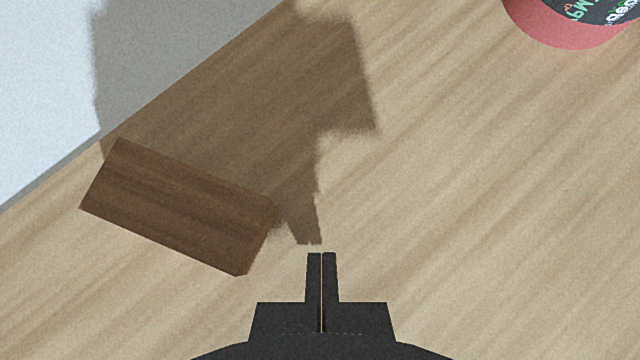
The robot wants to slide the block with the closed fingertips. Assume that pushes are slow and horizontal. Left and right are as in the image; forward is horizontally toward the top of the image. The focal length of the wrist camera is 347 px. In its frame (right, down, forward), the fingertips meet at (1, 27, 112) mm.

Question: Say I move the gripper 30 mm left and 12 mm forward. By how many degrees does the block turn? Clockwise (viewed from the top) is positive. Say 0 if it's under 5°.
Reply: 0
